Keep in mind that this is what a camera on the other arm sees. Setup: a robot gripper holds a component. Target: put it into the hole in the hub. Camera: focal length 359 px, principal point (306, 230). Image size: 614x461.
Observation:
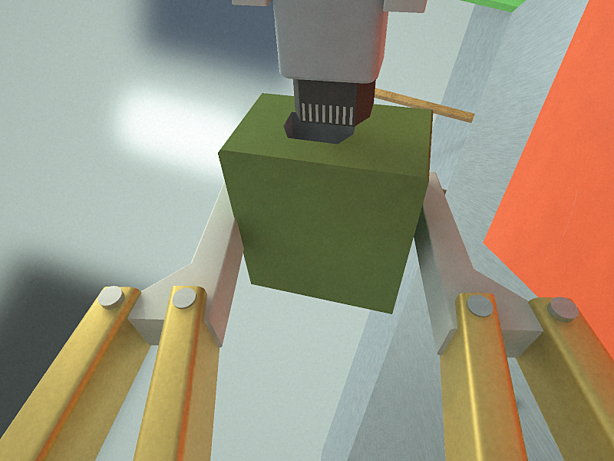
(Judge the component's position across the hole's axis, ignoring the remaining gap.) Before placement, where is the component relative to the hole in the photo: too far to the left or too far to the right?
It's too far to the right.

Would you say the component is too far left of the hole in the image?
No

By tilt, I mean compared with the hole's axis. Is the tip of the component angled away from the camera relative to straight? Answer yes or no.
no

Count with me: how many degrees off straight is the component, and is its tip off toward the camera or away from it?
2.3 degrees, toward the camera.

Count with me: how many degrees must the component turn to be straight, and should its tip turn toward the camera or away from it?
2.3 degrees, away from the camera.

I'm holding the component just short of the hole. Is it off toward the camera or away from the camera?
It's off toward the camera.
